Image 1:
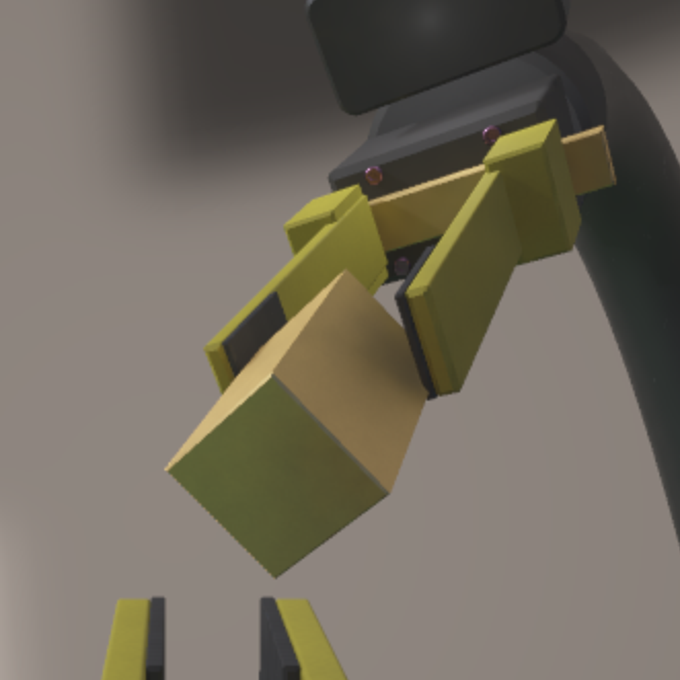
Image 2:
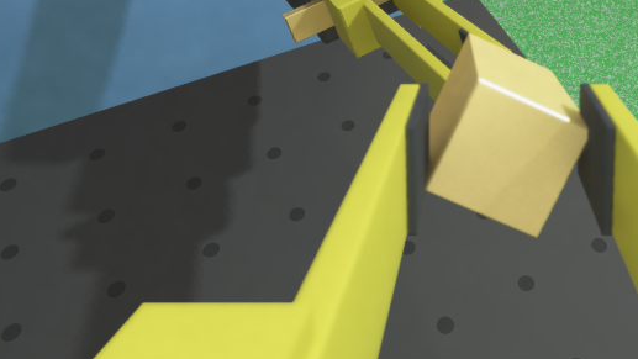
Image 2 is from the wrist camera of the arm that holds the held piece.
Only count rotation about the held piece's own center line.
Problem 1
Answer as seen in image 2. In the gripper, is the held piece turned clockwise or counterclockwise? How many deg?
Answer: 26 degrees clockwise
